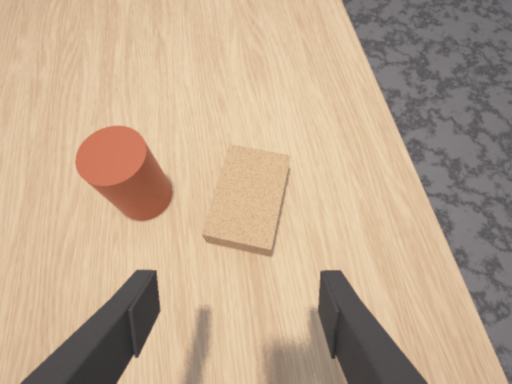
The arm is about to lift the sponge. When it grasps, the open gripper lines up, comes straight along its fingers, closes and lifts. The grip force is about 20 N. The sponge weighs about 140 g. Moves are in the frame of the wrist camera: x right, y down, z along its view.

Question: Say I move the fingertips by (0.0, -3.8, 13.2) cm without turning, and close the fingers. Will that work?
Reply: Yes

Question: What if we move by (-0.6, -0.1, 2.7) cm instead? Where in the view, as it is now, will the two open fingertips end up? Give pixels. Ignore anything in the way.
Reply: (163, 273) and (299, 274)

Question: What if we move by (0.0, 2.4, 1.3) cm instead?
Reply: (166, 328) and (314, 328)
